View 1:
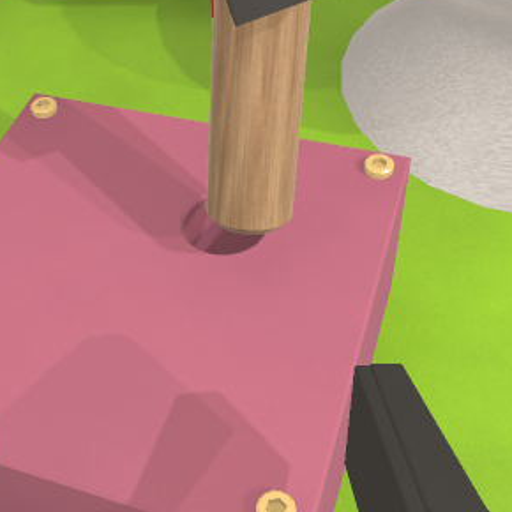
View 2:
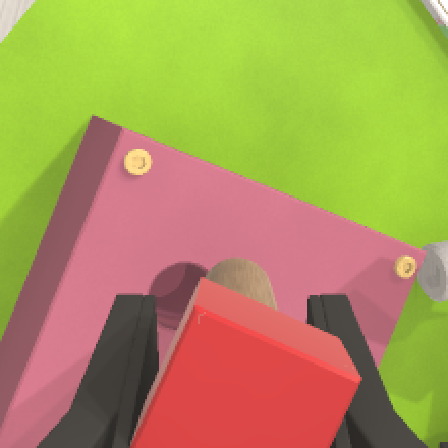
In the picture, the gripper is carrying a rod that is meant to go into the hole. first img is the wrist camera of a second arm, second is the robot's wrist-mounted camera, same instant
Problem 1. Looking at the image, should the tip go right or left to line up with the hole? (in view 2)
left
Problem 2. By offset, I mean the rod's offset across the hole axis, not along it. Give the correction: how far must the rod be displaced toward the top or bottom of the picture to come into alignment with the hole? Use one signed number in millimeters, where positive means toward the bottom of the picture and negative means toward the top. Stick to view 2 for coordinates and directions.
+4 mm
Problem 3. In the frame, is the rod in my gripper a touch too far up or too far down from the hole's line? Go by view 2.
up
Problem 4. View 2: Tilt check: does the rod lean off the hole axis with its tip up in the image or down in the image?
down
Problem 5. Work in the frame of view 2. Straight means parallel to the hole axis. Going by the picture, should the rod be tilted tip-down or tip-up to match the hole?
tip-up
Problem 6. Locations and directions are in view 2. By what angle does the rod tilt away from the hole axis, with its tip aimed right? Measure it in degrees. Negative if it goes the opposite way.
20
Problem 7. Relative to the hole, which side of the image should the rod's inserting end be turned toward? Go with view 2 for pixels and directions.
Left
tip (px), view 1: [248, 219]
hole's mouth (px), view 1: [224, 221]
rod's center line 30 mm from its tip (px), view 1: [259, 52]
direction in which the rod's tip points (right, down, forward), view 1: [-0.01, 0.89, 0.45]
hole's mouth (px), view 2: [182, 297]
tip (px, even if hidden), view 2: [236, 290]
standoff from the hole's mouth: 10 mm
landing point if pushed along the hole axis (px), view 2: [221, 277]
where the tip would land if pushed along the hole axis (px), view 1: [249, 256]
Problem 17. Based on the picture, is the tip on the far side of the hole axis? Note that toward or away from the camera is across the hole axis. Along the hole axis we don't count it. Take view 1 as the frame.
no
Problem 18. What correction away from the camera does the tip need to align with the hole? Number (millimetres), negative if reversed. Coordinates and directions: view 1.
9
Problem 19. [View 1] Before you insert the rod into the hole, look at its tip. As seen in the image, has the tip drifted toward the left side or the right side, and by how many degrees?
The left side, 5 degrees
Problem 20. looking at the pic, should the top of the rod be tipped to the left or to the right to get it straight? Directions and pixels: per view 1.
left
